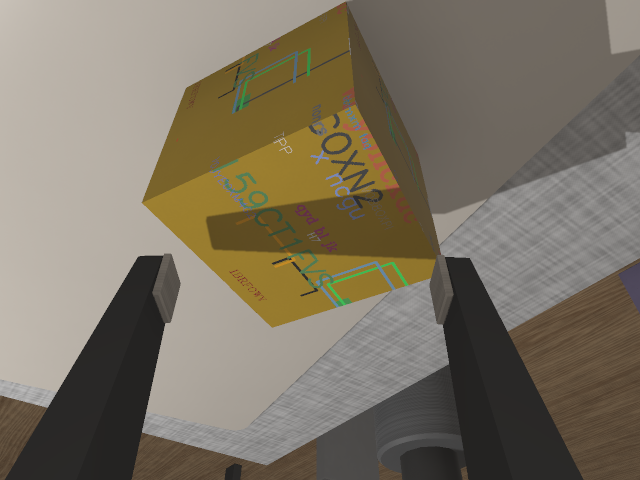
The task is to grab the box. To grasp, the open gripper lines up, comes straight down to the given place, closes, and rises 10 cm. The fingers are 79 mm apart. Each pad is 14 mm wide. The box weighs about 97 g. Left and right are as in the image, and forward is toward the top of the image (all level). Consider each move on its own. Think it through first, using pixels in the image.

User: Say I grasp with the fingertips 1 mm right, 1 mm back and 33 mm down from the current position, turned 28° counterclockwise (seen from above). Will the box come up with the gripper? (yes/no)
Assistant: Open fingertips: (218, 237) and (413, 159)
Their height above the table: 51 mm
Way in: clear.
The fingers overlap it by 20 mm from their tips.
Width at the pads: 71 mm
Once gripped, the pads press on it head-on.
Weight: about 97 g
Center of mass: (306, 174), 1 mm horizontally from the middle of where it's gripped
The pads can hold that.
Answer: yes

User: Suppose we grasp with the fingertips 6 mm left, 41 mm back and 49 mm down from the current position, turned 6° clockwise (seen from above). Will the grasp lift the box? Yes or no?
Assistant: Open fingertips: (204, 238) and (384, 252)
Their height above the table: 36 mm
Way in: clear.
The fingers overlap it by 35 mm from their tips.
They meet a corner or a slope.
That's too steep for friction to hold.
Answer: No
